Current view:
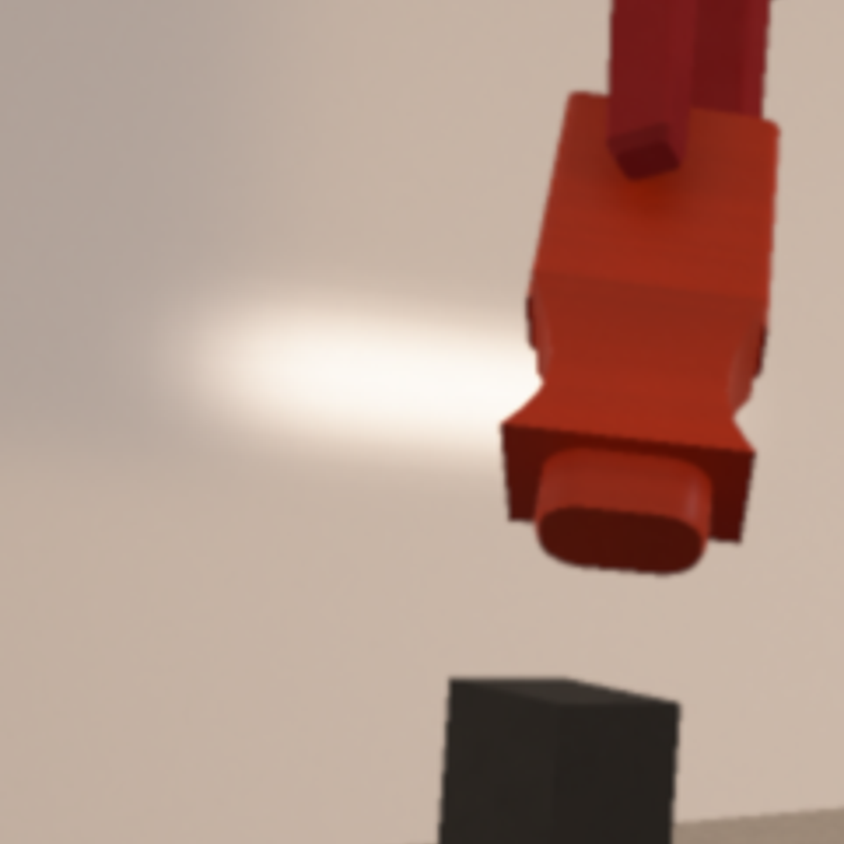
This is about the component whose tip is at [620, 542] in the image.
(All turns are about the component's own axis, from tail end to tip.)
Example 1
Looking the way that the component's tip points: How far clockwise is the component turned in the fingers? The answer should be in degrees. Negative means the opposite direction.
-27
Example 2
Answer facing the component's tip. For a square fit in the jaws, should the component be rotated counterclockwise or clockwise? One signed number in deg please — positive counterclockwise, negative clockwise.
27
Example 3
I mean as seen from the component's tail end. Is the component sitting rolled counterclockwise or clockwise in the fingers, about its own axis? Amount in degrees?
27 degrees counterclockwise
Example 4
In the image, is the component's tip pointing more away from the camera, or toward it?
Toward
